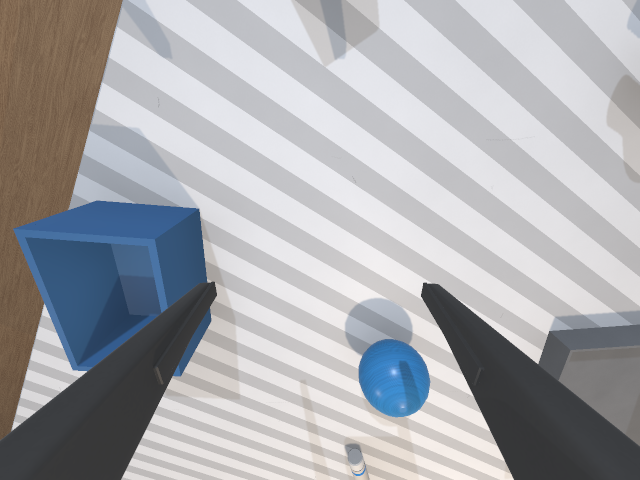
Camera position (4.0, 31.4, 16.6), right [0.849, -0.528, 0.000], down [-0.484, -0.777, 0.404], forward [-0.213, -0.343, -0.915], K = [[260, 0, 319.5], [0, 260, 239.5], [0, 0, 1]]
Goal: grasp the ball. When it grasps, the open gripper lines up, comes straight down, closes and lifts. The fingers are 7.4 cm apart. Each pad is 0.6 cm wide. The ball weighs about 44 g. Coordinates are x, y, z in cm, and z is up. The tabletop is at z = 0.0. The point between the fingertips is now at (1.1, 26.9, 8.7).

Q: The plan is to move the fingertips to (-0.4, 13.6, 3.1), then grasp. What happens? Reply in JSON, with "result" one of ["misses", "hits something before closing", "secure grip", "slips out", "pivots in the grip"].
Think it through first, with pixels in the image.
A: Open fingertips: (345, 381) and (445, 382)
Their height above the table: 3.1 cm
Way in: clear.
The fingers overlap it by 2.1 cm from their tips.
Width at the pads: 5.0 cm
Once gripped, the pads press on it about 10° from head-on.
Weight: about 44 g
Center of mass: (392, 375), 0.0 cm horizontally from the middle of where it's gripped
The pads can hold that.
Answer: {"result": "secure grip"}

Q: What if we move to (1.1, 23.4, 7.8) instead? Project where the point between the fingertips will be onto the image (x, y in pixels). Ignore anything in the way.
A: (361, 333)

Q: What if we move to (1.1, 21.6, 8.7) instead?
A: (384, 376)
